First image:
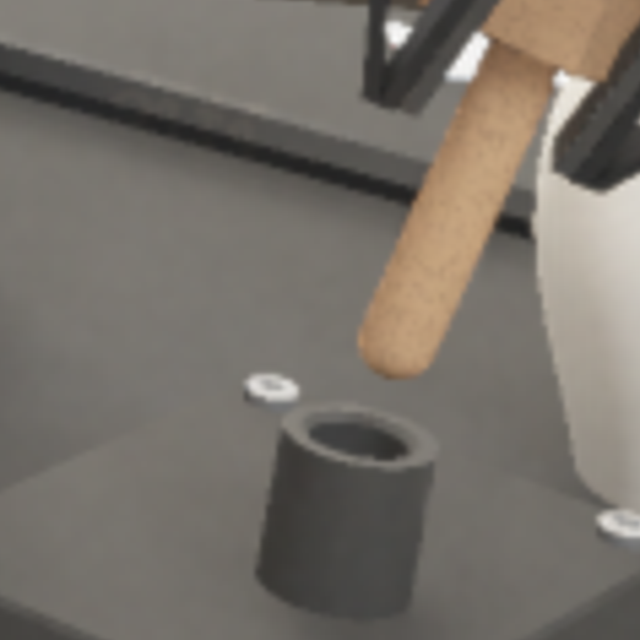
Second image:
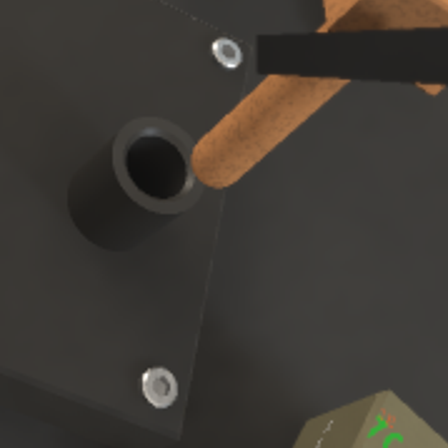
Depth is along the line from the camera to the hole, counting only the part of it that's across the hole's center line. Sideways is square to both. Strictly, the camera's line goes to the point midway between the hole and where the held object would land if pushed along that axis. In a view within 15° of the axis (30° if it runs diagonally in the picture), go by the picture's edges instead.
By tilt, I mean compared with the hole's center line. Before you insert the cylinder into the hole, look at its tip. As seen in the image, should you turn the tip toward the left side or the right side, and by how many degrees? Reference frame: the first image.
The right side, 13 degrees

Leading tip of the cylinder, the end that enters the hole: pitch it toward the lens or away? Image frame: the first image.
Away

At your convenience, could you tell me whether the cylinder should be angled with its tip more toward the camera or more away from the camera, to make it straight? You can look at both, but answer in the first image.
Away

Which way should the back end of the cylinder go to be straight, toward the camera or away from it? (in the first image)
Toward the camera, by 12°.

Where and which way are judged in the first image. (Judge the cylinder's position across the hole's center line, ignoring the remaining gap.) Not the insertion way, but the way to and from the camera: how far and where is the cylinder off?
5.0 mm too close to the camera

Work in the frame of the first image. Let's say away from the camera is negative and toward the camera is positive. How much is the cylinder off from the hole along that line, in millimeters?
+5.0 mm

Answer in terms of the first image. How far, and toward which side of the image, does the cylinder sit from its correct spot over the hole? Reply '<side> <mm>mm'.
right 1.1mm

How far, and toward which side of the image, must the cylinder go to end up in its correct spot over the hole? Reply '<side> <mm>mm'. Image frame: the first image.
left 1.1mm
